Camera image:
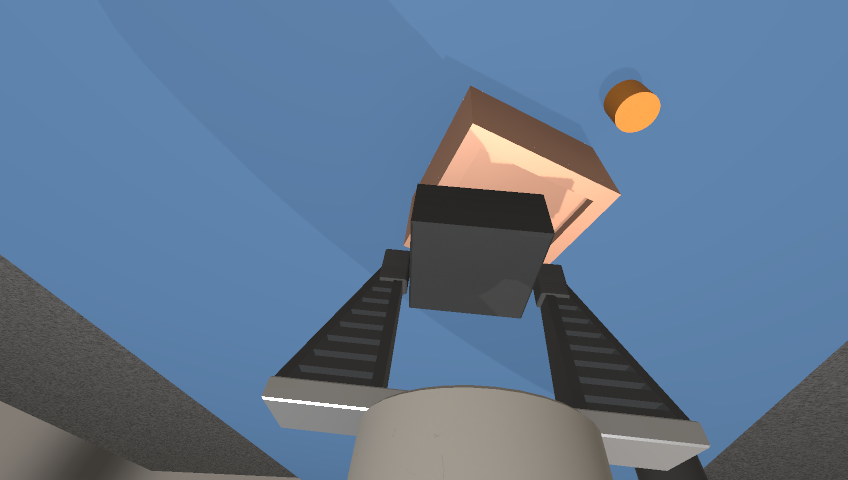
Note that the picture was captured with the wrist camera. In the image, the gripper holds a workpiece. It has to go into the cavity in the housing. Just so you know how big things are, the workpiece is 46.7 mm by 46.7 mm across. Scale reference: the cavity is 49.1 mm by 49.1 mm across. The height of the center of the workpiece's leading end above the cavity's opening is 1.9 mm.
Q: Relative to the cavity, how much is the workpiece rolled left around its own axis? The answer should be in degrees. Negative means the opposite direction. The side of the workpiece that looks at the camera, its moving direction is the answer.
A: +21.4
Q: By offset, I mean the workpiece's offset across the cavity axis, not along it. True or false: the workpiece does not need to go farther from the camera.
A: True
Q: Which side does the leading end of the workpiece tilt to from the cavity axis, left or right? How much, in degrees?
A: right, 0.6°
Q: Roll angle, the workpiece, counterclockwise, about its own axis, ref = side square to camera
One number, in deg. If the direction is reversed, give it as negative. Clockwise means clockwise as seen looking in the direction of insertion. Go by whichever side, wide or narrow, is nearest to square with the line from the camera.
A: -8.6
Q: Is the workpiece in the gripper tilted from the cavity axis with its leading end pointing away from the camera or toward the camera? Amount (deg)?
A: toward, 0.5°
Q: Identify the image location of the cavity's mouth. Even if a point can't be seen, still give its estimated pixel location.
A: (502, 222)
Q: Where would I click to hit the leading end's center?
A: (471, 234)
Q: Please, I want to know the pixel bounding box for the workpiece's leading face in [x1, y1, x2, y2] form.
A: [416, 184, 540, 275]
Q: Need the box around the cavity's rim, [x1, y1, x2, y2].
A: [423, 148, 593, 277]
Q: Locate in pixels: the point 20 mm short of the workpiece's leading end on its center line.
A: (472, 269)
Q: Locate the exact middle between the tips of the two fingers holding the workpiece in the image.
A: (471, 263)
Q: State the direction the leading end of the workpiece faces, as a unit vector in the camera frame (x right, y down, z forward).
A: [0.09, -0.67, 0.74]
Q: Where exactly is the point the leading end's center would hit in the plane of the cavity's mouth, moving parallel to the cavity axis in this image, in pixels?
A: (471, 231)
